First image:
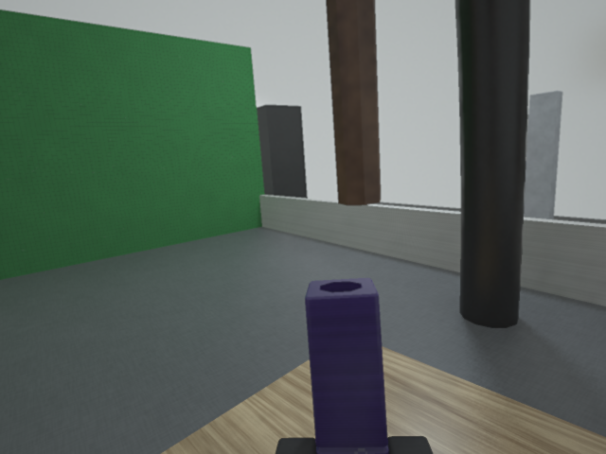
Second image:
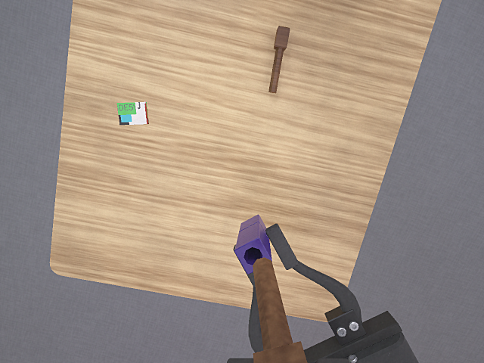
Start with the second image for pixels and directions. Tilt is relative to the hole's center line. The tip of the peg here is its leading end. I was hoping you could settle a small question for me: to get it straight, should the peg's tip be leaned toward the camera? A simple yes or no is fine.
No
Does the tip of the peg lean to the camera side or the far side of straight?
It leans to the camera side, by 9°.
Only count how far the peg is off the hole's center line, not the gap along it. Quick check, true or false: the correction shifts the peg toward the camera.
False
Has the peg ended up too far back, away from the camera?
No
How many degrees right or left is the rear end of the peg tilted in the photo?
5° right.
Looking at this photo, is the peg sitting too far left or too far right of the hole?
It's sitting too far right.
